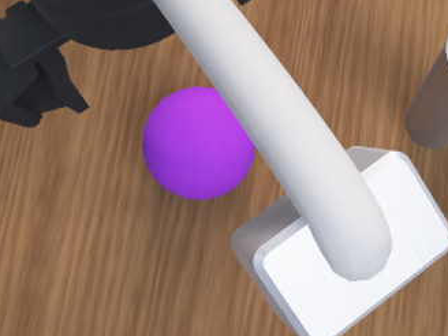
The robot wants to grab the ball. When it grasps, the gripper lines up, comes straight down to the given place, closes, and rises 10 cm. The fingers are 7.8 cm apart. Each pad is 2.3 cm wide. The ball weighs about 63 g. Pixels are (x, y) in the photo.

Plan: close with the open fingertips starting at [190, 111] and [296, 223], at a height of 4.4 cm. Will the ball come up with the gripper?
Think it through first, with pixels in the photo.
Way in: a finger hits the ball at [178, 111].
Answer: No
